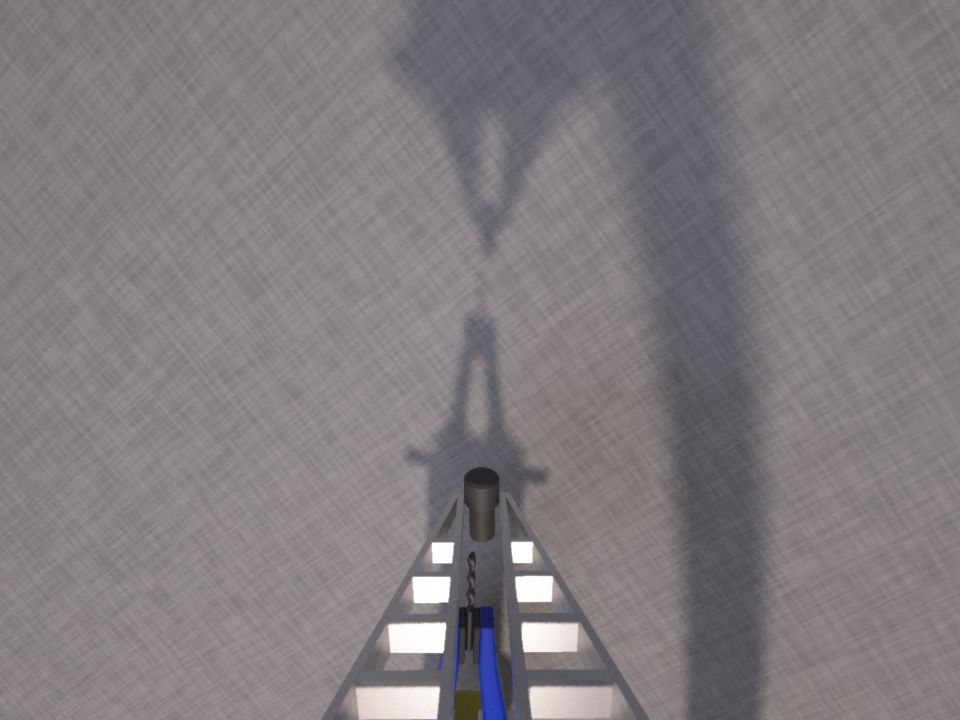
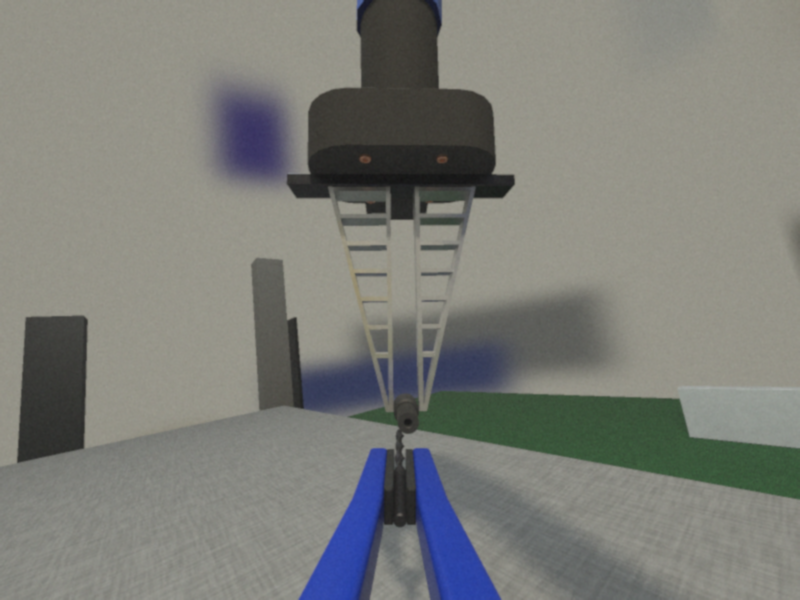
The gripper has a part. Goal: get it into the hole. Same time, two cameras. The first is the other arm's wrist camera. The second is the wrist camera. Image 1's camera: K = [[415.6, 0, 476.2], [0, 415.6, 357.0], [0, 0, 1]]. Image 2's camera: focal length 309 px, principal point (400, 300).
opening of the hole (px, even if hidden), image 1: (482, 533)
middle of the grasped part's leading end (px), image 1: (471, 554)
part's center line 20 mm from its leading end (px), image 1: (470, 595)
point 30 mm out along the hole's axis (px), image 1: (482, 596)
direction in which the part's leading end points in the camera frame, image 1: [0.03, -0.94, -0.34]
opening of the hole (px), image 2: (408, 423)
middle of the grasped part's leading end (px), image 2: (399, 432)
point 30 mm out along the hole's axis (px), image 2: (414, 458)
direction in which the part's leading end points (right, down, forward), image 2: [0.00, 0.00, 1.00]
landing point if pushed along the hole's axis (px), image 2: (399, 423)
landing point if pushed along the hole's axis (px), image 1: (471, 533)
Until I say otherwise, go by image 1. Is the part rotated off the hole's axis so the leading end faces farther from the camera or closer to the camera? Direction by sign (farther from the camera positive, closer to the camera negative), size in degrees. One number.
-1
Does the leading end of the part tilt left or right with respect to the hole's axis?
right
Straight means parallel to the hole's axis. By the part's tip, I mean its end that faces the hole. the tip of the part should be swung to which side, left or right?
left
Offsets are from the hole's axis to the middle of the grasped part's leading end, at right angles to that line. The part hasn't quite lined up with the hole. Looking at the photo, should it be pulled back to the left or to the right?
It should be pulled back to the right.
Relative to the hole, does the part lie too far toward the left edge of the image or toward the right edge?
It lies too far toward the left edge.
